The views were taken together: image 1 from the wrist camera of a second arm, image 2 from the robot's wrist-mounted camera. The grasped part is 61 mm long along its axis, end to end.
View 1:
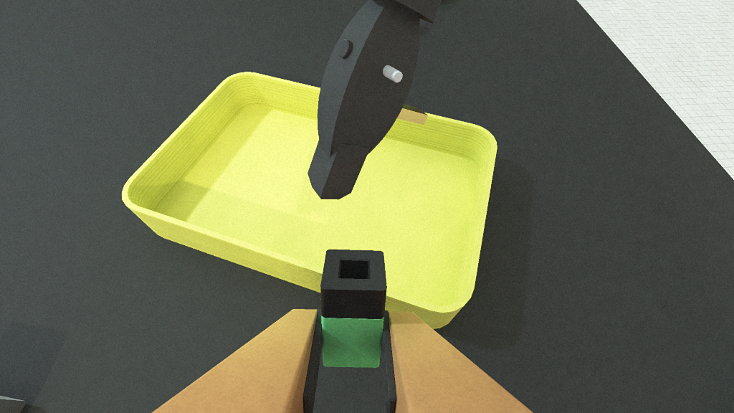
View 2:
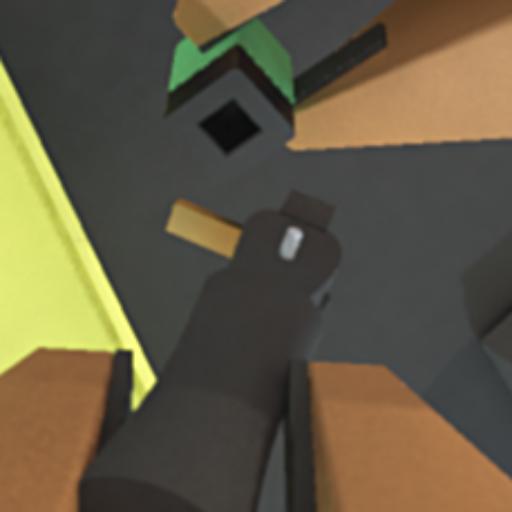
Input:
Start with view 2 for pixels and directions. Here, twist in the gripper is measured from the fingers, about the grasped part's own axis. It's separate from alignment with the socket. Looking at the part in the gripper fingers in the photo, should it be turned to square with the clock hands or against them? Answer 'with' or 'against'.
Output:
against
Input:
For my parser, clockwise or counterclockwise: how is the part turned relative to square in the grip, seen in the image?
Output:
clockwise
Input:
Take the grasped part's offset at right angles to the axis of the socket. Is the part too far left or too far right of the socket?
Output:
right
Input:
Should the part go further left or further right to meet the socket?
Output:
left
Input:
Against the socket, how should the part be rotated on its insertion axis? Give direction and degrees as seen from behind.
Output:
Clockwise 33°
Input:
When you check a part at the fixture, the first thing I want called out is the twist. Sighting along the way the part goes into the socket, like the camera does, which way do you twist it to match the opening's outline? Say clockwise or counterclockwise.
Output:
clockwise
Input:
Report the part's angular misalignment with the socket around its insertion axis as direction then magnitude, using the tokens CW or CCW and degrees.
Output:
CCW 33
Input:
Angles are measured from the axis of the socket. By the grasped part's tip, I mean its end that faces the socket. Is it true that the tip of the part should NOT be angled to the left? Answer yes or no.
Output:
no
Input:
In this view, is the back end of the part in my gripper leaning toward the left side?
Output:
Yes
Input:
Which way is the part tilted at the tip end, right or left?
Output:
Right
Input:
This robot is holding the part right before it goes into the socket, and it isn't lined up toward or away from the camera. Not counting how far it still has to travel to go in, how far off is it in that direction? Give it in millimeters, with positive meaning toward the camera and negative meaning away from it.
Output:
+1.1 mm
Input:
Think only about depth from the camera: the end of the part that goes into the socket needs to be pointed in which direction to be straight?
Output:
Toward the camera
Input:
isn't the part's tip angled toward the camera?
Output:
no
